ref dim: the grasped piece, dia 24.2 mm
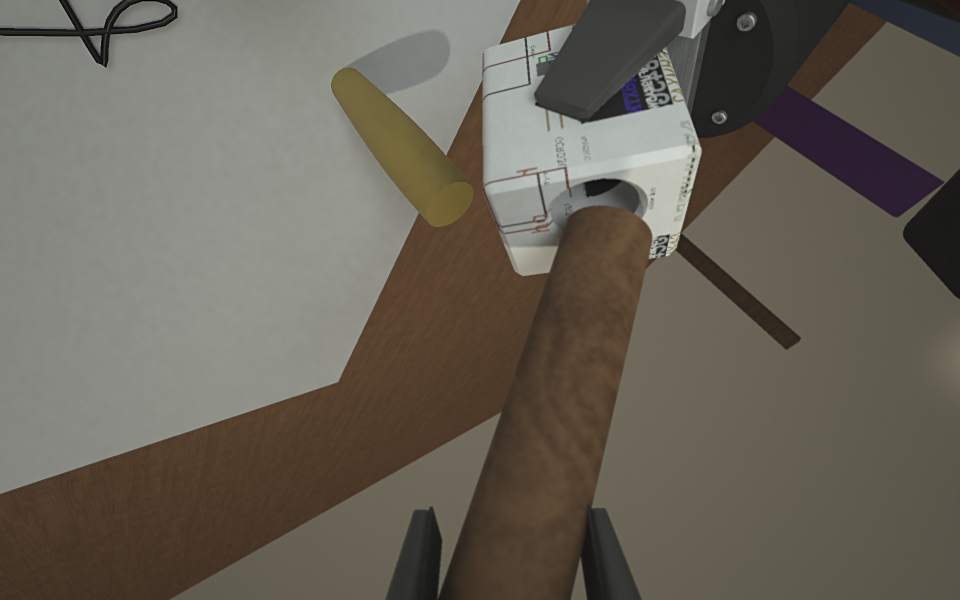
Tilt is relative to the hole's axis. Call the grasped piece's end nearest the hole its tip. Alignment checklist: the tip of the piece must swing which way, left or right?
left
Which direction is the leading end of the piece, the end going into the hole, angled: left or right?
right
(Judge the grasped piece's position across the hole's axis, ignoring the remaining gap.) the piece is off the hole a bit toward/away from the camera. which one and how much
away, 5 mm
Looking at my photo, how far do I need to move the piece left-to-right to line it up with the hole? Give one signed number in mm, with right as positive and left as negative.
-2 mm
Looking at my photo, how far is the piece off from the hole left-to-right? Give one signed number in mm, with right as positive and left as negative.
+2 mm
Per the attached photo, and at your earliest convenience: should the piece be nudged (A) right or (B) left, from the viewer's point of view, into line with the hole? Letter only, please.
B
